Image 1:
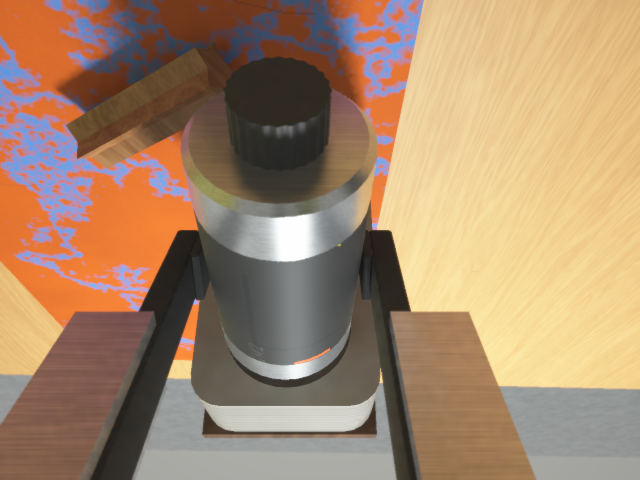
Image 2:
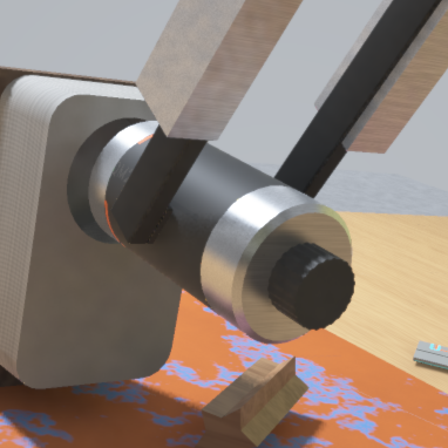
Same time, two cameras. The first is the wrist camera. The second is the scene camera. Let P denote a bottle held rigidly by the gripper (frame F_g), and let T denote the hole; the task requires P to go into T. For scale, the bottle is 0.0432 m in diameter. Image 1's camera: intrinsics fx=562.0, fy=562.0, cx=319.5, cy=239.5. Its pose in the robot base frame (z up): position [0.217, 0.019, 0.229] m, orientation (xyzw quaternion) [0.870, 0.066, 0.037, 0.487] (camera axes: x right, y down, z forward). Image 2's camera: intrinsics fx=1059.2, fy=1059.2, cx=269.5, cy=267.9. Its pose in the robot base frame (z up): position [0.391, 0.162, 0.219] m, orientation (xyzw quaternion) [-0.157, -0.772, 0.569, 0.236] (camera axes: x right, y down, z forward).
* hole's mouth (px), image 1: (288, 325)
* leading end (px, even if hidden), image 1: (287, 321)
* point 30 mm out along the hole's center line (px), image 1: (283, 288)
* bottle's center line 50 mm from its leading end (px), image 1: (283, 234)
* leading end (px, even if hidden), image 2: (142, 180)
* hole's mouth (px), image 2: (124, 181)
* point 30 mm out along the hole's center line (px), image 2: (173, 204)
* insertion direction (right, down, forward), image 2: [-0.63, -0.30, 0.71]
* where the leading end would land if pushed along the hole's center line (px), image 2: (125, 173)
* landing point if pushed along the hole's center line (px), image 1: (288, 333)
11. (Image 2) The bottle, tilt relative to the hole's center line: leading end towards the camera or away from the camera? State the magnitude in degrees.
0°
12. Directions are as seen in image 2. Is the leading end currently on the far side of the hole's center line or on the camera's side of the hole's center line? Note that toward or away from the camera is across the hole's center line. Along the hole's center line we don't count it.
camera's side
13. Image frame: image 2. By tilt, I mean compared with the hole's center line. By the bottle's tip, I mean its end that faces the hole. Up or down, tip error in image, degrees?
Up 5°
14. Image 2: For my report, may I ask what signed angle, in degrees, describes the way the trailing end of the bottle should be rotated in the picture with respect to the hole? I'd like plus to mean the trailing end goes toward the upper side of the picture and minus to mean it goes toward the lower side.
+5°
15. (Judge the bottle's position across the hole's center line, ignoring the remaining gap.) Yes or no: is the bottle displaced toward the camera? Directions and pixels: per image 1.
Yes
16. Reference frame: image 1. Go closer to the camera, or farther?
Farther.
